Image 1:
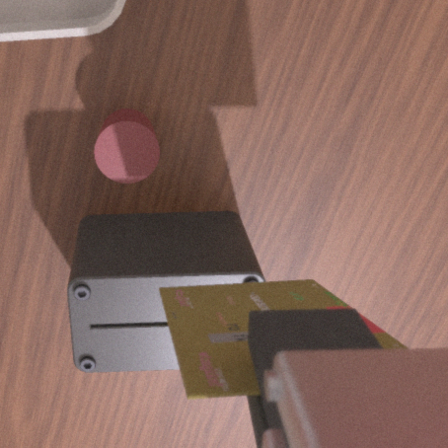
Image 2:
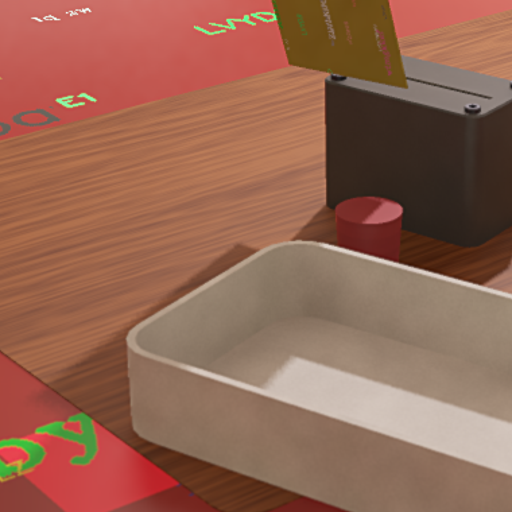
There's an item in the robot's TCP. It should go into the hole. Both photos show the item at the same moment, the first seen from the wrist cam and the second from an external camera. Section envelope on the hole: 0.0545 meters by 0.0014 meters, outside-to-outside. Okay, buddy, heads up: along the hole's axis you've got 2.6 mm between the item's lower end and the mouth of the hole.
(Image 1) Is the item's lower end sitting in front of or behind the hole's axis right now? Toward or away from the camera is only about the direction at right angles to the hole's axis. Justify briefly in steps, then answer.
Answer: Image 1: leading end at (236,284), hole at (165,324)
Image 2: leading end at (347,76), hole at (428,83)
Let g be the gap along the axis, d the offset away from image 1's camera, and s the offset to the right in image 1
s ≈ 27.3 mm
In image 1 it looks -11.3 mm out along the axis: 0.59 g + 0.8 d - 0.09 s = -11.3
In image 2 it looks 2.1 mm out along the axis: 0.94 g + 0.31 d + 0.13 s = 2.1
Solving: g = 2.8 mm, d = -13.1 mm
So: In front
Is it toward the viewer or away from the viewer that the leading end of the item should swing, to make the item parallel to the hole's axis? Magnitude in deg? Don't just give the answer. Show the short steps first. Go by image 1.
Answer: Leading end at (236,284)
20 mm back along its center line: (248,300)
If it were straight, that would be at (246,318)
The difference has a component of 15.5 px toward the viewer
At about 2.62 px/mm, that's 15.5 / 2.62 = 5.9 mm
Its back end leans asin(5.9 / 20) = 17° that way, so its leading end points away from the viewer
So: Toward, 17°
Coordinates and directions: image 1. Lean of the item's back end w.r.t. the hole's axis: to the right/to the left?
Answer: Right
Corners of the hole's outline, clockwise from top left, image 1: (92,325), (237,320), (237,323), (93,328)
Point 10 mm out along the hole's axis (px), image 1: (167,341)
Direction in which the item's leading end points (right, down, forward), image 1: [-0.06, -0.13, 0.99]
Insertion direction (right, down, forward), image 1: [-0.04, -0.43, 0.90]
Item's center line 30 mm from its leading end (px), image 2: (330,7)
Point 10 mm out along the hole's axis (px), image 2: (429,57)
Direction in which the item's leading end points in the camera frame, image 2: [0.18, 0.74, 0.65]
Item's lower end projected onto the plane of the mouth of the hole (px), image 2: (347,83)
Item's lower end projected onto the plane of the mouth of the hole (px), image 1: (234,280)
